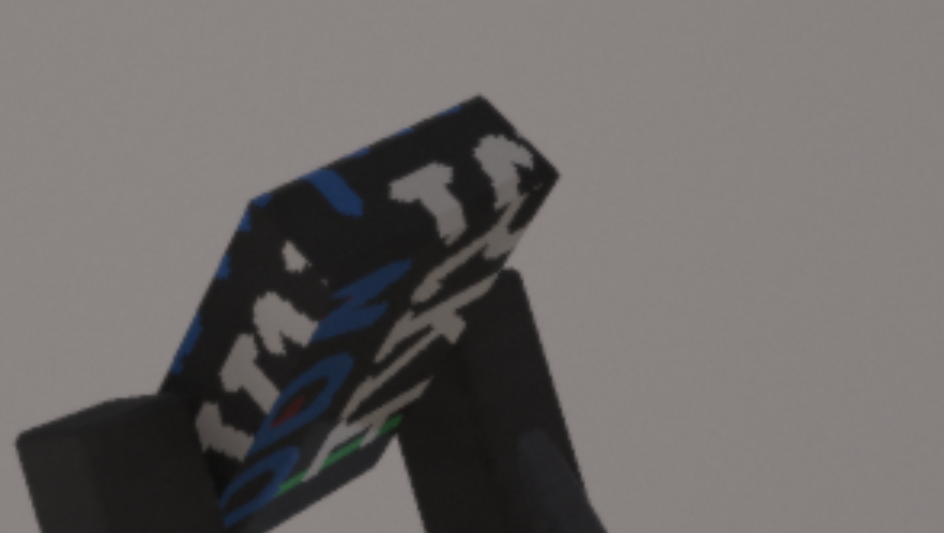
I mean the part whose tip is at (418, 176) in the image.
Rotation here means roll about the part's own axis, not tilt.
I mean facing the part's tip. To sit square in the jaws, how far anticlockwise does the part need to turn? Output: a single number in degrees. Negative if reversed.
-7

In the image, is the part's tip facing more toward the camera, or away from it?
toward

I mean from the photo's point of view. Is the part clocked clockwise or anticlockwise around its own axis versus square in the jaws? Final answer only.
anticlockwise

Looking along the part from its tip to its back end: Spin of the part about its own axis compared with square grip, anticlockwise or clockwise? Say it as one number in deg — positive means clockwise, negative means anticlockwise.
-7

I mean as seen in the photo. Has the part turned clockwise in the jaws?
no
